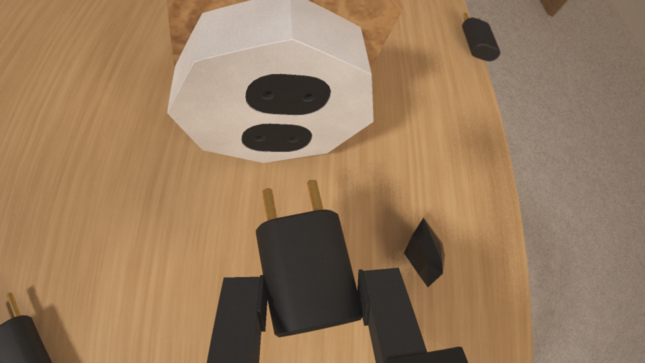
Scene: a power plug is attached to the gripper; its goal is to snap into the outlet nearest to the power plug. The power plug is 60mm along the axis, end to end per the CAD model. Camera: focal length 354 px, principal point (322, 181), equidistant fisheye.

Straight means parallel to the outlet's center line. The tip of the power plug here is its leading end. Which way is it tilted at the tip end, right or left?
left

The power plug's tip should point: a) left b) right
b

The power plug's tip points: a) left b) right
a

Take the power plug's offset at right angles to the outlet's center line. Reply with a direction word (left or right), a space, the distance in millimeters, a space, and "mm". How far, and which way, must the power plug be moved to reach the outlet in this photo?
right 1.6 mm

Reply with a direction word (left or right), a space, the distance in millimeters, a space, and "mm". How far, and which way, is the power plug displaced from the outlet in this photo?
left 1.6 mm

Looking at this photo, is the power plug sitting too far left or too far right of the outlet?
It's sitting too far left.

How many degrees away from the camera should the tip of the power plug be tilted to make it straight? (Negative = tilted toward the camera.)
-2.1°

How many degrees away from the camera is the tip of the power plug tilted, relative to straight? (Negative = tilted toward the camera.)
2.1°

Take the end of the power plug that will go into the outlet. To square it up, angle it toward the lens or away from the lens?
Toward the lens

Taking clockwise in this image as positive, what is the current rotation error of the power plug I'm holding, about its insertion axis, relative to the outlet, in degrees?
-12.8°

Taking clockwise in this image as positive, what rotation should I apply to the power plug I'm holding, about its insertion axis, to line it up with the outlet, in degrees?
+12.8°

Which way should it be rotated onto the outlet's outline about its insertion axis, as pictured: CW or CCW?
CW

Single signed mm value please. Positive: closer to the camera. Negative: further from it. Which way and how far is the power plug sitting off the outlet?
-4.6
